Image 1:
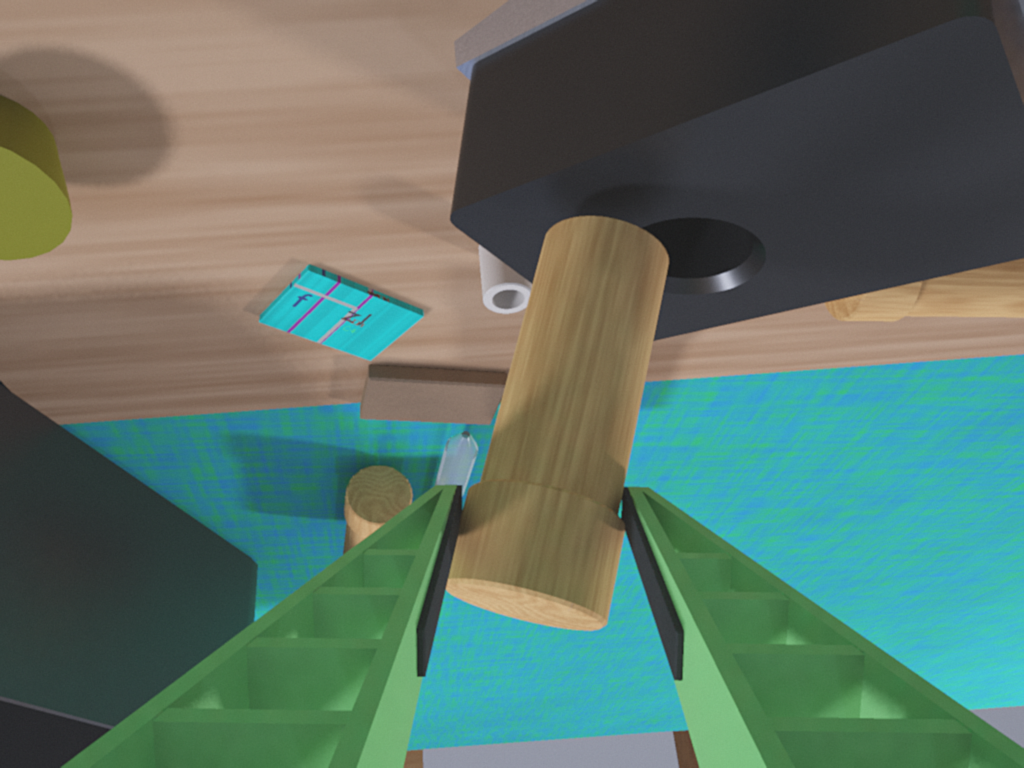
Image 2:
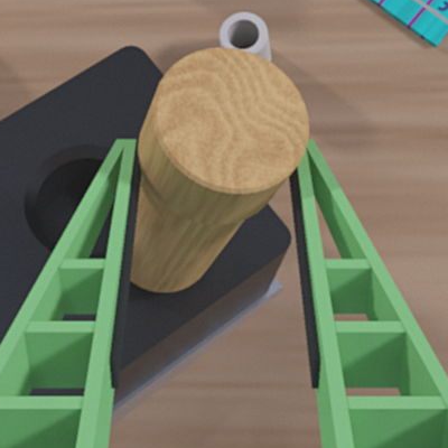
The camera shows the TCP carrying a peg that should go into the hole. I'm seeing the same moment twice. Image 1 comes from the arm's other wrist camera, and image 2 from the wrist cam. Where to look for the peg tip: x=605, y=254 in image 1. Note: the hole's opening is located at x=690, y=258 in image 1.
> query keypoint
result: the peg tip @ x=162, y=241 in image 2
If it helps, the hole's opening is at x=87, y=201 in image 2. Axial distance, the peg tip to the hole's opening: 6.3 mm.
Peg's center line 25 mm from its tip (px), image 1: x=570, y=405
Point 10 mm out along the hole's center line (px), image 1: x=689, y=313
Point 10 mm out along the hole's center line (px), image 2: x=85, y=181
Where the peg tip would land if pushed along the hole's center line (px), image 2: x=161, y=252
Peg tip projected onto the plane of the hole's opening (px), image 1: x=608, y=218
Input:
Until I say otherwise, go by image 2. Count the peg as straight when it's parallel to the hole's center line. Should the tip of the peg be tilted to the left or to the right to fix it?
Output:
The tip should be tilted to the right.
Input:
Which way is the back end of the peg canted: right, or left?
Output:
It's canted right.
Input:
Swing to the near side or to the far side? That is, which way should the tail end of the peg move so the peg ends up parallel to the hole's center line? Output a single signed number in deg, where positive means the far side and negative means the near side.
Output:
1
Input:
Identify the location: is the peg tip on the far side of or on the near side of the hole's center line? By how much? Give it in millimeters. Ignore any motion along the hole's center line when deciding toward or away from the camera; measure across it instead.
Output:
10 mm to the near side
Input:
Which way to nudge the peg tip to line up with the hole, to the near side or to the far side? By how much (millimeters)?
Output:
10 mm to the far side
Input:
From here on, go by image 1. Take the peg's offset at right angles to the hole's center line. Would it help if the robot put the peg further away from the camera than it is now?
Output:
Yes
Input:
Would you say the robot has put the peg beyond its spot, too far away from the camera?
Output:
No
